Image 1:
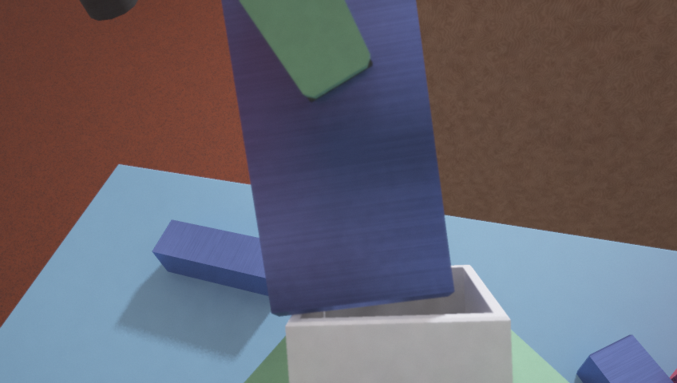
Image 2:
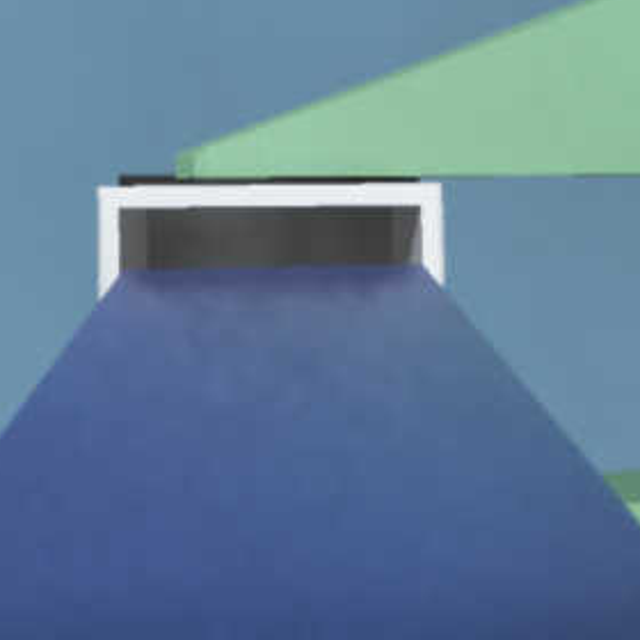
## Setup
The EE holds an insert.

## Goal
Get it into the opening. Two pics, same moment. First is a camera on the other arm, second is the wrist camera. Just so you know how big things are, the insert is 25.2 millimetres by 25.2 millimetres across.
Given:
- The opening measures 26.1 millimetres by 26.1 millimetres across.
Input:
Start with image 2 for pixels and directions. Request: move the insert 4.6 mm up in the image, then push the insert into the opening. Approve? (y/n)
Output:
No. Tilt the insert's tail end 5° up in the image, pivoting on its tip. Then make that move, and guide it straight in.
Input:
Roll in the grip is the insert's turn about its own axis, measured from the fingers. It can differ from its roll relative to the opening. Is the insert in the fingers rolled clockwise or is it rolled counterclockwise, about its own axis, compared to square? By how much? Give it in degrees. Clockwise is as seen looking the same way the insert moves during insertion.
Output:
0°
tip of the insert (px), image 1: (364, 283)
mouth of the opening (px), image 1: (393, 289)
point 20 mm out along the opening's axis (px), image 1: (386, 165)
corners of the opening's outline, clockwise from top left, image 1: (323, 272), (463, 266), (493, 313), (299, 318)
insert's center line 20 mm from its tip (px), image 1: (346, 161)
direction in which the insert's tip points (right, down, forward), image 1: [0.15, 0.99, 0.07]
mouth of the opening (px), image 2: (271, 358)
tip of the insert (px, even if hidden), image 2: (275, 414)
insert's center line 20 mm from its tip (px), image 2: (278, 482)
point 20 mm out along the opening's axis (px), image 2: (271, 390)
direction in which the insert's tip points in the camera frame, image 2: [0.08, -0.01, 1.00]
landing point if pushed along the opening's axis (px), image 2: (275, 412)
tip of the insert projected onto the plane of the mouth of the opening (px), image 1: (365, 290)
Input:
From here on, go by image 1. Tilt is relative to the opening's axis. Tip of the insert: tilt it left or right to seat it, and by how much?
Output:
Left by 5°
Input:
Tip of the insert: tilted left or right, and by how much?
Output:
Right by 5°
